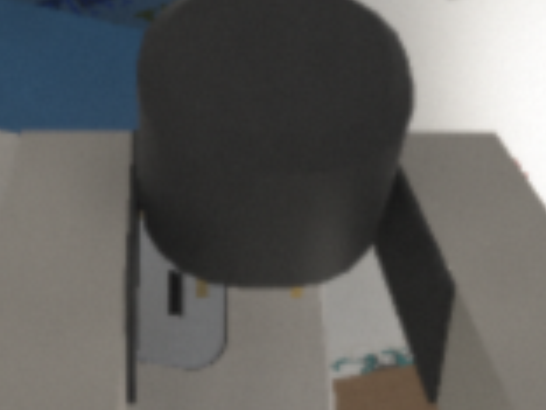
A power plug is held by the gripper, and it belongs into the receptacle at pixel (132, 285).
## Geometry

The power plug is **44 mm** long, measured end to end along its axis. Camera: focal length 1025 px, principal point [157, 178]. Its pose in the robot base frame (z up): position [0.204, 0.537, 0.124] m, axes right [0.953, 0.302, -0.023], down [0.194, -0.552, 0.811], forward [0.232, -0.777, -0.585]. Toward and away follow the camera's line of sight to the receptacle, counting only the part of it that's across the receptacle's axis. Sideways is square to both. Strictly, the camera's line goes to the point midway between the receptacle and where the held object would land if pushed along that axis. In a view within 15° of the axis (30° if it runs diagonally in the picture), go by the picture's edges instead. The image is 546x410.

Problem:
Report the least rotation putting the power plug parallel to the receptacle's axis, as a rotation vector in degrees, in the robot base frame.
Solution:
[2, 0, -18]
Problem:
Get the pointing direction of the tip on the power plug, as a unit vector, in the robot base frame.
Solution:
[0.30, -0.95, 0.04]
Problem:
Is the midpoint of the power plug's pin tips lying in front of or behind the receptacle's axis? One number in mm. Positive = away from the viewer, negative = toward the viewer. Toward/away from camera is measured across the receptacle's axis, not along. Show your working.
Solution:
Tip at [247, 280], receptacle at [132, 285]
Gap along the axis ≈ 5.9 mm
Pushed straight in, it lands at [232, 299]
Its miss has a component of 45.4 px away from the viewer
Scale that way ≈ 5.92 px/mm
Offset = 45.4 / 5.92 = 7.7 mm
Answer: 7.7
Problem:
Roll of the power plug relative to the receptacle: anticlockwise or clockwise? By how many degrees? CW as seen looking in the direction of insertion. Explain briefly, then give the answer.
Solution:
Across its tip, its midline runs from [195, 280] to [299, 280]
Matched to the receptacle, that would run from [195, 279] to [299, 280]
So it's rolled about 1° anticlockwise
Answer: 1 deg anticlockwise
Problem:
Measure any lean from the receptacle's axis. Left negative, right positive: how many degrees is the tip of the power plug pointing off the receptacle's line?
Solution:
16°
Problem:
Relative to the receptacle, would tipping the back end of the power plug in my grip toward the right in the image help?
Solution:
Yes
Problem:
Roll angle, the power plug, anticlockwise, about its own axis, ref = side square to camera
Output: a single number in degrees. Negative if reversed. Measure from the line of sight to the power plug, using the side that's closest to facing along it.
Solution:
9
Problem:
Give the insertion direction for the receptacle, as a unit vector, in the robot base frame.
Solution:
[0.00, -1.00, 0.00]
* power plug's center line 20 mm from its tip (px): [258, 191]
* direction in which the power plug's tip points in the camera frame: [0.00, 0.62, 0.79]
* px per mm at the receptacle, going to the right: 7.2
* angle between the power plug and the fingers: 66 deg
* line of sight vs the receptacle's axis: 33 deg
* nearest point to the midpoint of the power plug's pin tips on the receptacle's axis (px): [144, 264]
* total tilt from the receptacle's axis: 18 deg
